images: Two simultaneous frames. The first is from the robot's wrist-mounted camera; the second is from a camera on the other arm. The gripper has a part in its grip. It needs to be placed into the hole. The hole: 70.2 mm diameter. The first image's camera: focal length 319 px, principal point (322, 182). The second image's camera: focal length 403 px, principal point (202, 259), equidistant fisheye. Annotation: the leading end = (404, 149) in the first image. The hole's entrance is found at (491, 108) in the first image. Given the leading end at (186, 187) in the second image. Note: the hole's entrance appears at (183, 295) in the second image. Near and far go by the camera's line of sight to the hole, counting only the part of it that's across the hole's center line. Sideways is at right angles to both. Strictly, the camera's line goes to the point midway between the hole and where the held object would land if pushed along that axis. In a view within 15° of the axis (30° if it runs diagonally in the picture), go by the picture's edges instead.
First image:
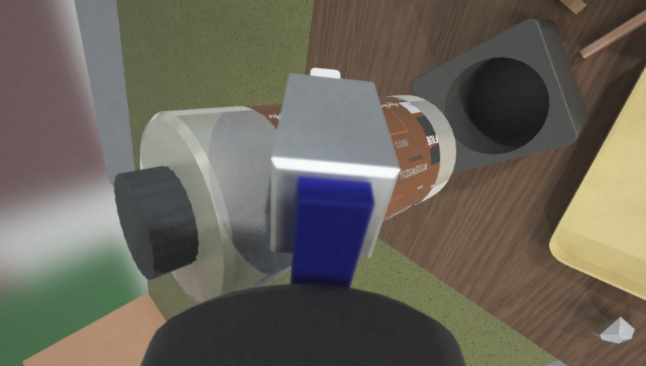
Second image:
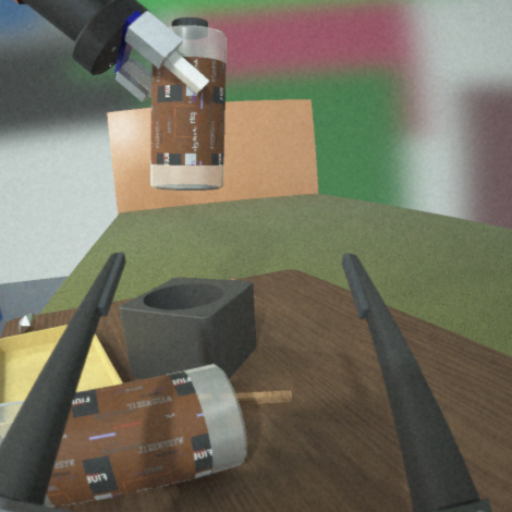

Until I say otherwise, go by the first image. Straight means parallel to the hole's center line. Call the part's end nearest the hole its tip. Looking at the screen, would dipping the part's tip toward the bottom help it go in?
No

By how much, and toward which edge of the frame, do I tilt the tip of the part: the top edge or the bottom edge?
7° toward the top edge

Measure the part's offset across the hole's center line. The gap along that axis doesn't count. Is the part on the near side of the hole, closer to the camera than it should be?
No

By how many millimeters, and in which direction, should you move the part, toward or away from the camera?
22.7 mm toward the camera
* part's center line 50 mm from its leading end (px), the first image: (350, 165)
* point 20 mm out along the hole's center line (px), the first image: (482, 113)
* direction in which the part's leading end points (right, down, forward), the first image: [0.70, -0.22, 0.67]
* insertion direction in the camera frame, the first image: [0.66, -0.34, 0.67]
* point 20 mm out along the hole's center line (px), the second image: (180, 273)
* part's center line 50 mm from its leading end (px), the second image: (187, 129)
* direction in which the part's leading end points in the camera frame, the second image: [-0.02, 0.96, 0.28]
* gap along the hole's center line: 91.3 mm
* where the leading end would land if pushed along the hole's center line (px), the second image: (196, 287)
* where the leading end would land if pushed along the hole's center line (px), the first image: (461, 118)

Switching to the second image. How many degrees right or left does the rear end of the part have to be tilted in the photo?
6° left.

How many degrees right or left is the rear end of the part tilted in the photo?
6° right.
